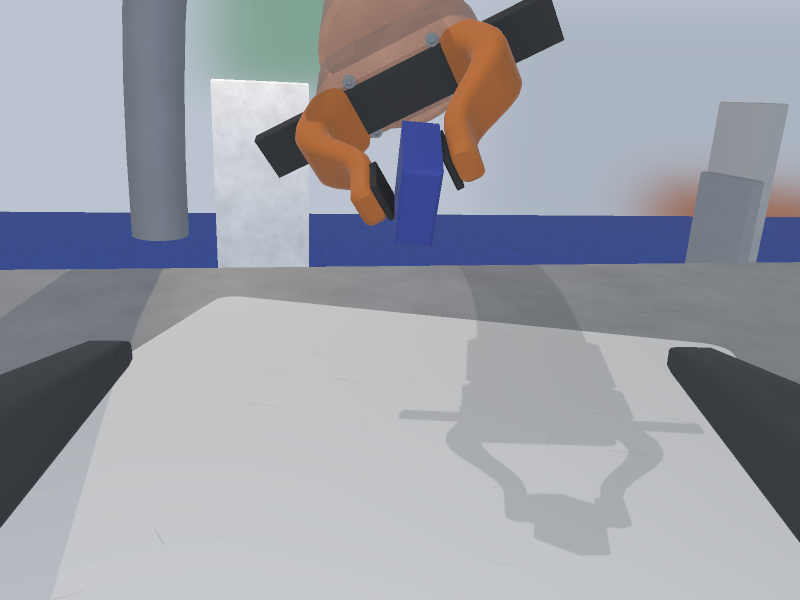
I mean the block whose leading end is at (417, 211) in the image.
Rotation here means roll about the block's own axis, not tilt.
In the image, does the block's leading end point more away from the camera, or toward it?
toward
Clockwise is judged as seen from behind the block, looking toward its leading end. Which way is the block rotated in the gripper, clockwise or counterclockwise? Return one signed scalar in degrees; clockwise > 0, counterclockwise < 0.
-31
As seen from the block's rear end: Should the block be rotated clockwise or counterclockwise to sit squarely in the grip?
clockwise
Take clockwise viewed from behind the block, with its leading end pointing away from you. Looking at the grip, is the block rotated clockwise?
no
